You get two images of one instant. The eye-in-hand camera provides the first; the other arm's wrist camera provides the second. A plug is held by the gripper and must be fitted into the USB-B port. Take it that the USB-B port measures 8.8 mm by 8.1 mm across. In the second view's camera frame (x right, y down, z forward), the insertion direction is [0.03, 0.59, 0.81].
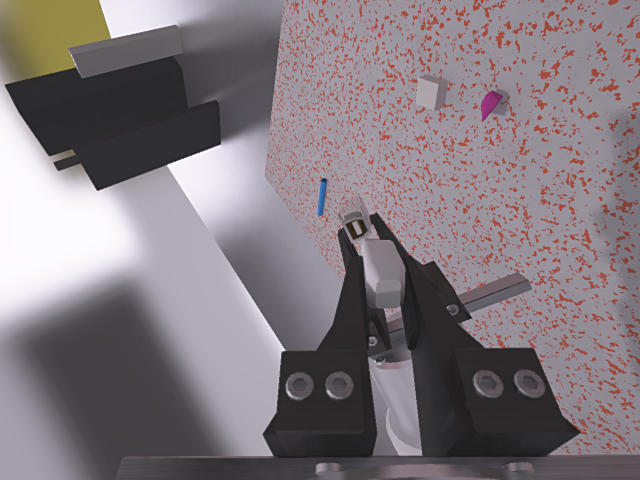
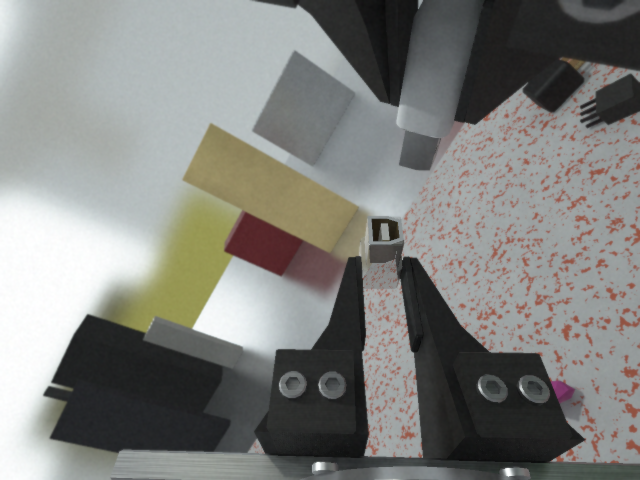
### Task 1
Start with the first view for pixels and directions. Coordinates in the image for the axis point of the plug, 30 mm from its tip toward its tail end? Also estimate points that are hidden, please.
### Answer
[384, 281]
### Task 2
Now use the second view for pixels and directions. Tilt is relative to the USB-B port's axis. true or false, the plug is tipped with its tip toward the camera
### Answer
true
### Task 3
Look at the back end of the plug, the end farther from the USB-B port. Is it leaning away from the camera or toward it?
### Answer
Away
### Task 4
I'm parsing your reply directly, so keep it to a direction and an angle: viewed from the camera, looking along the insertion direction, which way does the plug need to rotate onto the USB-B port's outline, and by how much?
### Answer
counterclockwise 24°
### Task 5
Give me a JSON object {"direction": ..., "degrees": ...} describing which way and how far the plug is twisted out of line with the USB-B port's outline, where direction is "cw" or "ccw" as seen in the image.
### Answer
{"direction": "cw", "degrees": 24}
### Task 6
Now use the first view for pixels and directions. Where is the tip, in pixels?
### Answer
[373, 248]
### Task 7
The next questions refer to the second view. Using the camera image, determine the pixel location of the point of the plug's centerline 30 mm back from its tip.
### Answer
[449, 29]
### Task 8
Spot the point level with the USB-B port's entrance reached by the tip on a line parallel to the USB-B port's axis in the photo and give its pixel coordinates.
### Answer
[401, 229]
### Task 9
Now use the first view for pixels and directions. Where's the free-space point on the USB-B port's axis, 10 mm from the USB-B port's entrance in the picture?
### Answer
[358, 236]
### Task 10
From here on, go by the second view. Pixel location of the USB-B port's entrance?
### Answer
[385, 229]
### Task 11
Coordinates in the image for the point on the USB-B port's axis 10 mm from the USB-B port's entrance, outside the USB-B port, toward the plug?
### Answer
[389, 208]
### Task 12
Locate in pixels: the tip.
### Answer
[418, 160]
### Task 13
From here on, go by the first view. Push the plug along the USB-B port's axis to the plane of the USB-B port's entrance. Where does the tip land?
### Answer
[366, 224]
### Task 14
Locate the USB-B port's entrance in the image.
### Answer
[357, 228]
